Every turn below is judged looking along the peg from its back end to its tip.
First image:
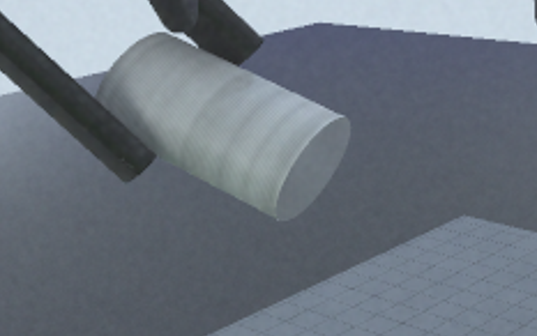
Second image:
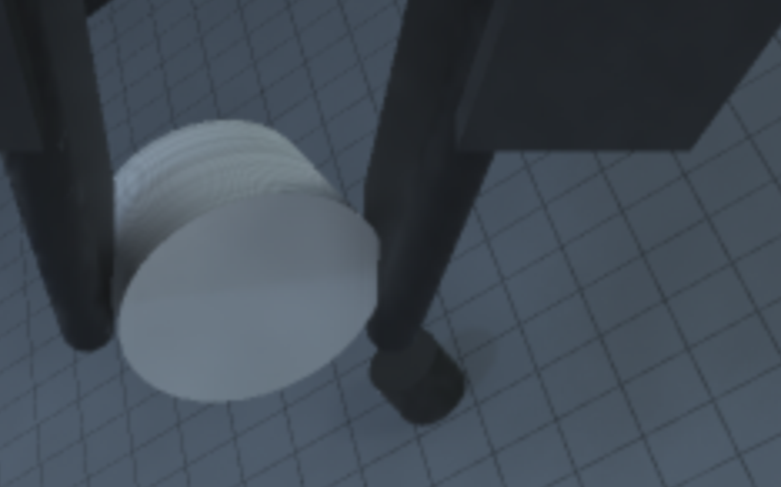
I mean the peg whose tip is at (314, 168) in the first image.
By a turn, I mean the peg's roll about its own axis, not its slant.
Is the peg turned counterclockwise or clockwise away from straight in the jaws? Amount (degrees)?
Counterclockwise, 22.2 deg

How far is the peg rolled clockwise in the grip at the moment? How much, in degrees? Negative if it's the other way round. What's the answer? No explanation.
-22.2

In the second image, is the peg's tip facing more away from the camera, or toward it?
Away
